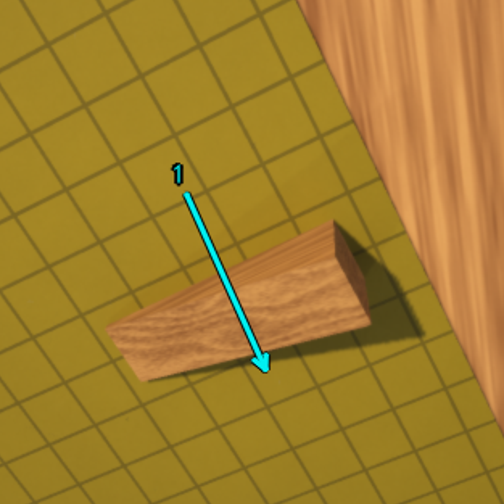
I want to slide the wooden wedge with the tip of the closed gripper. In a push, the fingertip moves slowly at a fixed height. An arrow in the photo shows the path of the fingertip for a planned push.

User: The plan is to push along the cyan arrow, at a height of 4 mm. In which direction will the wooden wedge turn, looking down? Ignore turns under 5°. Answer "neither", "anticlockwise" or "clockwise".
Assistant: anticlockwise
